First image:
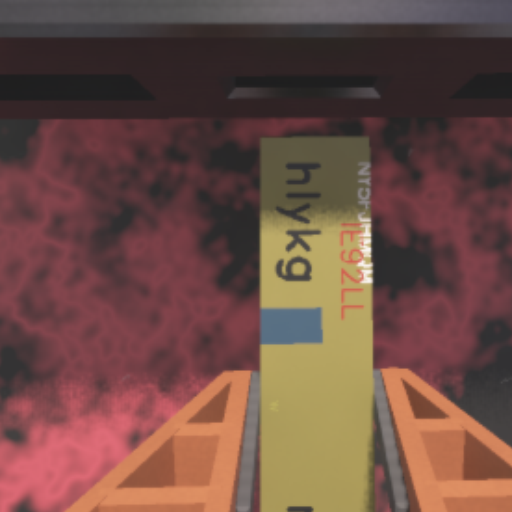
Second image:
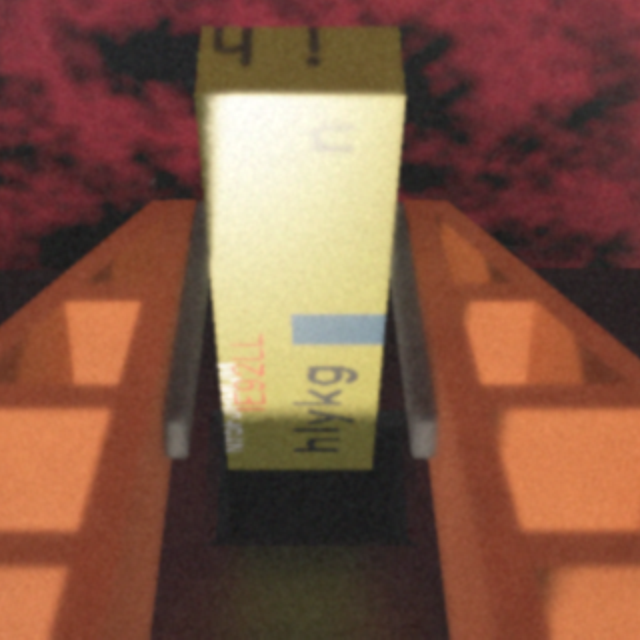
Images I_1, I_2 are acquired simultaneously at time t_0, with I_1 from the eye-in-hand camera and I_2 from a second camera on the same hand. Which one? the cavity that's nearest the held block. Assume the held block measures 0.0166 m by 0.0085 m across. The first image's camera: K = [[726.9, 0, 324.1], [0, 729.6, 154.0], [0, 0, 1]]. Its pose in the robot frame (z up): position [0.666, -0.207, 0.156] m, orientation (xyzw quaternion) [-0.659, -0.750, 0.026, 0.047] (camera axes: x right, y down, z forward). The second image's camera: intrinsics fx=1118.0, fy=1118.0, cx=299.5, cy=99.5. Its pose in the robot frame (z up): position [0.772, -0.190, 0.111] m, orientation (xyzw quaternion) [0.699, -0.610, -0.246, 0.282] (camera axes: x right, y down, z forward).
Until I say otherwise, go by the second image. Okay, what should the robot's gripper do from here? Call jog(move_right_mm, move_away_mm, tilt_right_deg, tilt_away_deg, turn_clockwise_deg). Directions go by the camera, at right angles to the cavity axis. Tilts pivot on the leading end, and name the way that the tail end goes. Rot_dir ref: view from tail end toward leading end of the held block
jog(1.4, -0.6, 0, 0, 0)
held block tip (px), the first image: (314, 140)
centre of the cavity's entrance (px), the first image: (304, 87)
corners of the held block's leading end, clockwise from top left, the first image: (260, 137), (369, 136), (364, 142), (262, 143)
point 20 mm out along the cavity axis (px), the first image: (305, 215)
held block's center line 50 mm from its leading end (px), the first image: (317, 471)
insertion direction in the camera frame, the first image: [-0.01, -0.99, 0.10]
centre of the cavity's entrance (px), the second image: (311, 474)
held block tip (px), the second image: (300, 436)
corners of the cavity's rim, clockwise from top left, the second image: (221, 420), (400, 420), (409, 533), (215, 533)
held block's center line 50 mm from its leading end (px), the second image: (300, 144)
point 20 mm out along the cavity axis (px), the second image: (312, 387)
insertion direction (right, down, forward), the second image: [0.00, 0.72, 0.69]
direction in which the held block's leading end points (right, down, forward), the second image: [0.00, 0.72, 0.69]
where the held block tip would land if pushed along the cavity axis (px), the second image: (300, 470)
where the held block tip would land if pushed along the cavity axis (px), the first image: (313, 88)

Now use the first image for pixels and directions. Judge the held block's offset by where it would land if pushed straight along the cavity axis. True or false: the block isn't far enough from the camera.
False

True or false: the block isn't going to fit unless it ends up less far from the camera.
True
